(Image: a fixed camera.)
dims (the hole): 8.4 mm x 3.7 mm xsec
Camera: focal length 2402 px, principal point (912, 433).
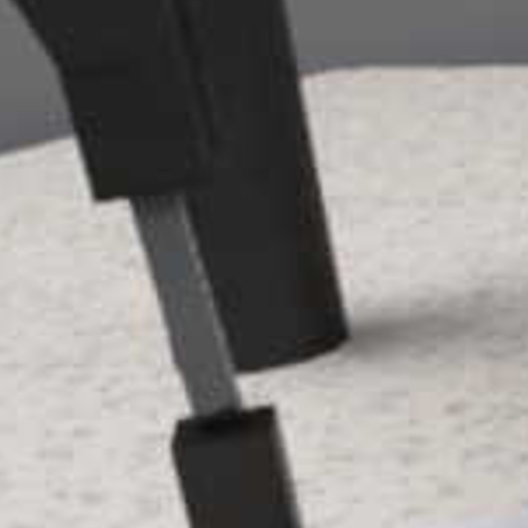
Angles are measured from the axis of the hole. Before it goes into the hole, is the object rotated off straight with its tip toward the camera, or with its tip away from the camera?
It's rotated with its tip toward the camera.

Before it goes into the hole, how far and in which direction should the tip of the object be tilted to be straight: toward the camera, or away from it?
32.5° away from the camera

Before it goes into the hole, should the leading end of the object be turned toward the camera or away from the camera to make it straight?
away

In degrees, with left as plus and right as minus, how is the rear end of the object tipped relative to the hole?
+3.1°
